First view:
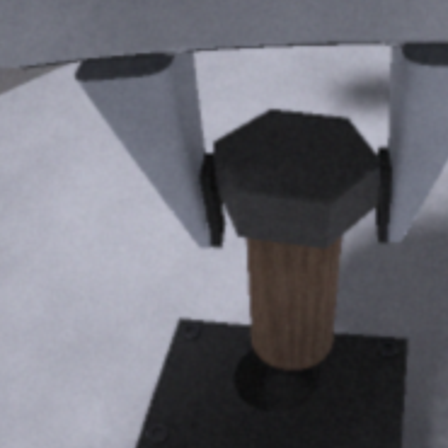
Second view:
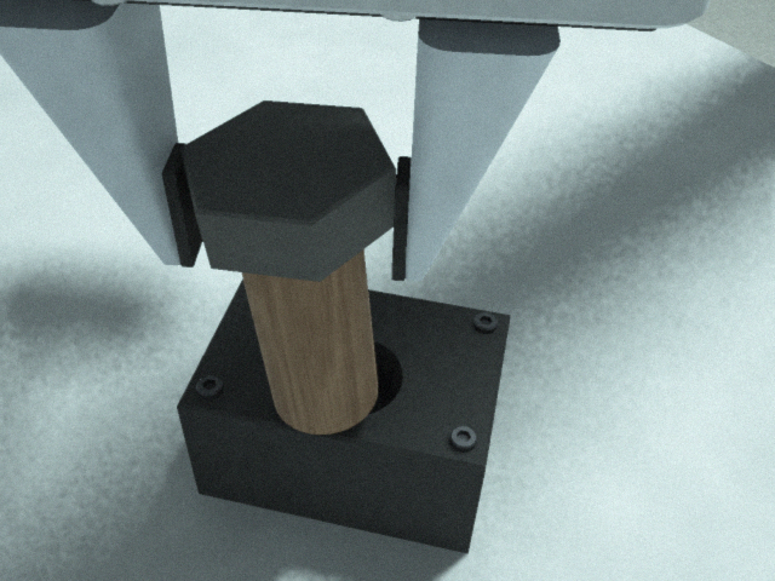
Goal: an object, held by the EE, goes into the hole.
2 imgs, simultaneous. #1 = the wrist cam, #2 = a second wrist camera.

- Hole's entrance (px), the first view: (276, 375)
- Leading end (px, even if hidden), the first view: (292, 339)
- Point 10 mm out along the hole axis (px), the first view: (272, 352)
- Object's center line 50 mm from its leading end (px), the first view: (295, 190)
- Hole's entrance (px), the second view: (351, 375)
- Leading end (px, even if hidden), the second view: (326, 394)
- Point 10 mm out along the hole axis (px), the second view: (351, 344)
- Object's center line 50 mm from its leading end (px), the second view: (293, 206)
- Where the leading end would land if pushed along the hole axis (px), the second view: (326, 406)
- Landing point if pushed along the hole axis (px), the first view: (293, 348)

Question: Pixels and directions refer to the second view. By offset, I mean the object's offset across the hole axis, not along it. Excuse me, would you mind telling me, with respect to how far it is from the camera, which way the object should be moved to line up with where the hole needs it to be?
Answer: Farther from the camera

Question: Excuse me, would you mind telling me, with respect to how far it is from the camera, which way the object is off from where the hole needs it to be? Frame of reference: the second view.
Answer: Too near the camera

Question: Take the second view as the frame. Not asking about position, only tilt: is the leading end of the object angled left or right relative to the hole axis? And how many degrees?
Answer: Right, 5 degrees

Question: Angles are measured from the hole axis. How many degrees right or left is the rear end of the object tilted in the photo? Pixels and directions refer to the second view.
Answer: 5° left.

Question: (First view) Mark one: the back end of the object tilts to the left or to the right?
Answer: right

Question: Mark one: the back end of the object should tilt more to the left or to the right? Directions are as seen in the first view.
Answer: left
